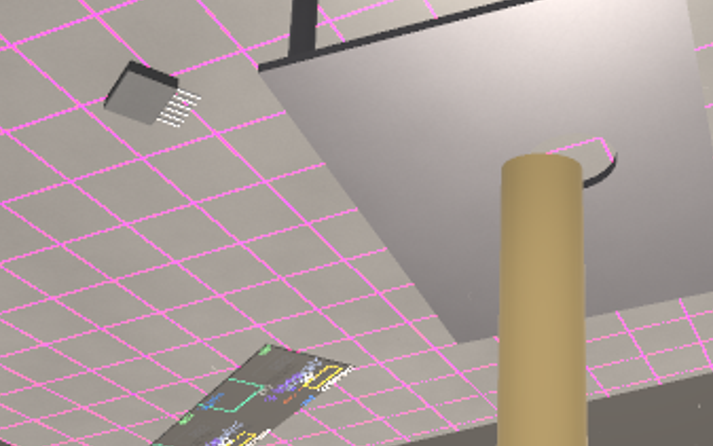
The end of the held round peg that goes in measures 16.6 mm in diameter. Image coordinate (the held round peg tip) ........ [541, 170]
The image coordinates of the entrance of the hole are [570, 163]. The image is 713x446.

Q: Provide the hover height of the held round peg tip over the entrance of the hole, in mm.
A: 6
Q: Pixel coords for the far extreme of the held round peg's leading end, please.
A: [545, 186]
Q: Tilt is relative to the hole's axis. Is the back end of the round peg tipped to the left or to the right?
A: left
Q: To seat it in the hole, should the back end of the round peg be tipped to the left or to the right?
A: right
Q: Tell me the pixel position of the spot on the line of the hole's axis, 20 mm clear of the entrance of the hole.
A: [581, 241]
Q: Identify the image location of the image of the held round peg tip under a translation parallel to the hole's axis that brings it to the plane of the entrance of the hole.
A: [539, 145]
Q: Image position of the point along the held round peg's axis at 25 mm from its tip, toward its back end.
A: [542, 288]
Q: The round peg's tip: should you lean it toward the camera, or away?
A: away
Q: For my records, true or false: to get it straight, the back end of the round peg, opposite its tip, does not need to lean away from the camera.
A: True
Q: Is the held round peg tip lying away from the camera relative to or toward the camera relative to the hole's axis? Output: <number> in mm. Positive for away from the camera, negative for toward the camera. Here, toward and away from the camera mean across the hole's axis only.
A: -7
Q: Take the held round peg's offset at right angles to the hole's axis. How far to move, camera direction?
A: 7 mm away from the camera.
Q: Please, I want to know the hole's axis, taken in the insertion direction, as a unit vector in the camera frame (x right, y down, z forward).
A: [-0.09, -0.81, 0.59]
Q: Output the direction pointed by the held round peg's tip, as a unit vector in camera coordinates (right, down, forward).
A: [0.00, -0.93, 0.38]
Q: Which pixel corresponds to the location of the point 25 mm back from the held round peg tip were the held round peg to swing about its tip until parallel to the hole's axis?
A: [554, 275]
